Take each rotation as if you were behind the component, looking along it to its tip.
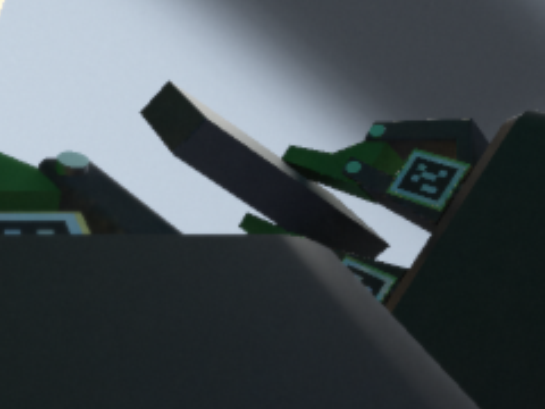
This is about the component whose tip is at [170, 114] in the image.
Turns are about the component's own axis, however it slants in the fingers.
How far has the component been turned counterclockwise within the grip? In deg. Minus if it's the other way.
20
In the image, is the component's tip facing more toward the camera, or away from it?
Toward
